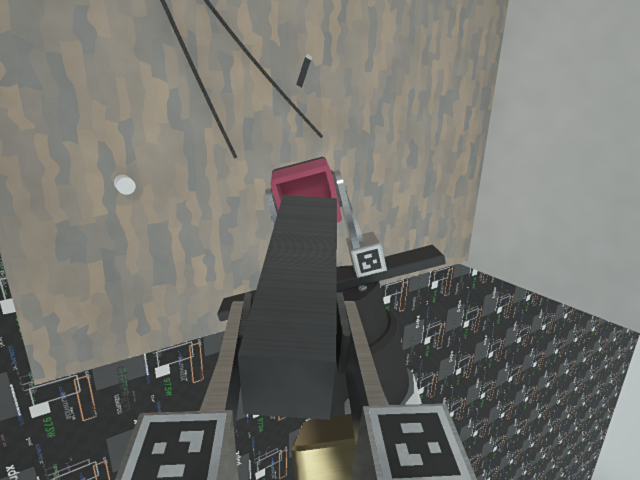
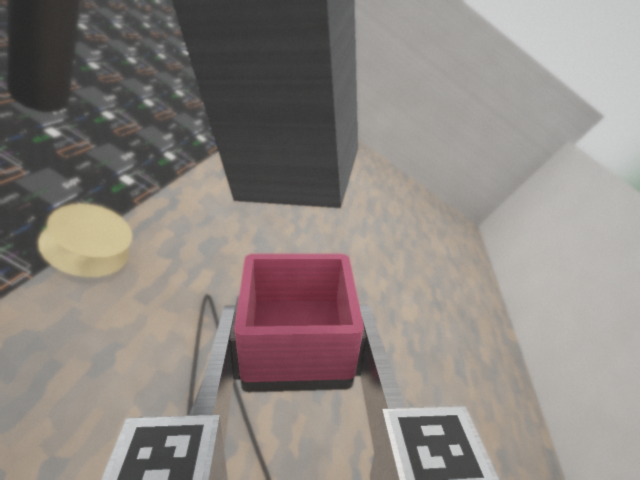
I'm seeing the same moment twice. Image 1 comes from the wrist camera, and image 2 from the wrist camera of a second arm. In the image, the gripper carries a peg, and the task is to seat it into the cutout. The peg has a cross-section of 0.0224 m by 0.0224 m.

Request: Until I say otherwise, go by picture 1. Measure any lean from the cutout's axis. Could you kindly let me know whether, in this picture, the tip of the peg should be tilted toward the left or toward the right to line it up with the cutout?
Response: The tip should be tilted toward the left.

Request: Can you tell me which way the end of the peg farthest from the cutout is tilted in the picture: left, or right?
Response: Left

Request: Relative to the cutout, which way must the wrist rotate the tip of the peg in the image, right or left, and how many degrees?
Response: Left, 8.1 degrees

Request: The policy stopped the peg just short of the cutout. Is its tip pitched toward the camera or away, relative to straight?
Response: Its tip is pitched toward the camera.

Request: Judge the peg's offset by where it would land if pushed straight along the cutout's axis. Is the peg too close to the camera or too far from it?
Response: Too close

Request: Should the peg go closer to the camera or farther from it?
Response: Farther

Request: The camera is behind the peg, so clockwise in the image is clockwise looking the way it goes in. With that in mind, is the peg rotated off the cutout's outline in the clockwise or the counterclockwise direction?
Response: It's rotated off in the clockwise direction.

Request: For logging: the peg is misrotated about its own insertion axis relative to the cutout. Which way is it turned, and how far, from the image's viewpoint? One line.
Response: clockwise 16.6 degrees

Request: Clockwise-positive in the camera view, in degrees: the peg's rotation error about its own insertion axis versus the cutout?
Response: 16.6°

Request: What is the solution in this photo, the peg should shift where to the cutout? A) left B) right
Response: B
